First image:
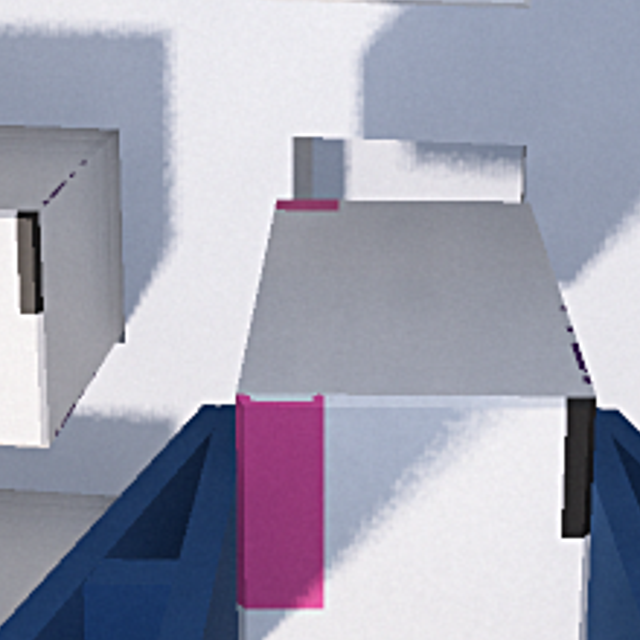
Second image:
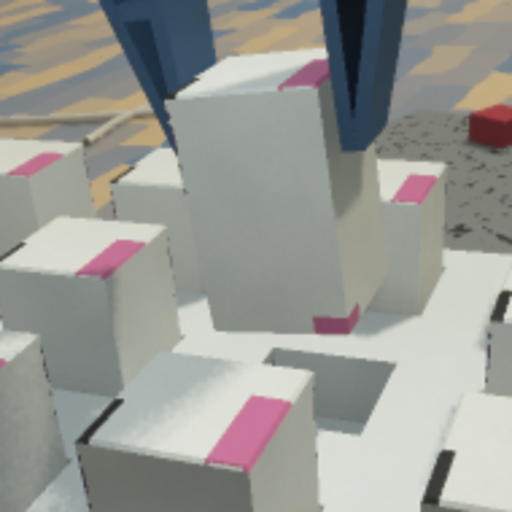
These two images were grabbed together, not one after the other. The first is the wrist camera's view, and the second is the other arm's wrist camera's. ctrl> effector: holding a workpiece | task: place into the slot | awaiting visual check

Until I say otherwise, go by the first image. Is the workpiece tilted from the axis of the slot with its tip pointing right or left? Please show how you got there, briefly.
Tip at [401, 316]
30 mm back along its center line: [408, 460]
If it were straight, that would be at [375, 462]
The difference has a component of 32.4 px right
At about 11.3 px/mm, that's 32.4 / 11.3 = 2.9 mm
Its tail end leans asin(2.9 / 30) = 6° that way, so its tip points left
=> Left
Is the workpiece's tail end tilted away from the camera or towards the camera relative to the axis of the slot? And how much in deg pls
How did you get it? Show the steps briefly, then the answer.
If it were straight, the workpiece would be seen about 25° from end-on
It's seen about 24° from end-on
Its tail end leans 25 - 24 = 1° towards the camera, so its tip points away from the camera
=> Towards, 1°
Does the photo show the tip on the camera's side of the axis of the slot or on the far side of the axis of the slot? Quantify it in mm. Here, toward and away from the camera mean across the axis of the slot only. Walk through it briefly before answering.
The first image: tip at [401, 316], slot at [406, 251]
The second image: tip at [304, 302], slot at [313, 388]
Let g be the gap along the axis, d the offset away from the first image's camera, and s the offset to the right in the first image
s ≈ 0.8 mm
In the first image it looks 7.1 mm out along the axis: 0.38 g + 0.92 d - 0.01 s = 7.1
In the second image it looks 17.0 mm out along the axis: 0.85 g + 0.46 d + 0.25 s = 17.0
Solving: g = 20.1 mm, d = -0.6 mm
=> Camera's side, 0.6 mm
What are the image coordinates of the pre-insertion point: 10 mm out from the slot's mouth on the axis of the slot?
[400, 283]
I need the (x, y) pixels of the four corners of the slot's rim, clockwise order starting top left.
[292, 136], [526, 145], [518, 364], [292, 352]
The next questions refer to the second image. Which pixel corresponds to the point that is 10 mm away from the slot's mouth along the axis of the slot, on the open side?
[311, 346]
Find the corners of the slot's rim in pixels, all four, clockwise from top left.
[273, 347], [397, 362], [360, 436], [223, 414]
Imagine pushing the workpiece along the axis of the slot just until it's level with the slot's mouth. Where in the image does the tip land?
[308, 388]
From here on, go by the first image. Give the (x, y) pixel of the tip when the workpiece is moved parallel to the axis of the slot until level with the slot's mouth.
[413, 247]
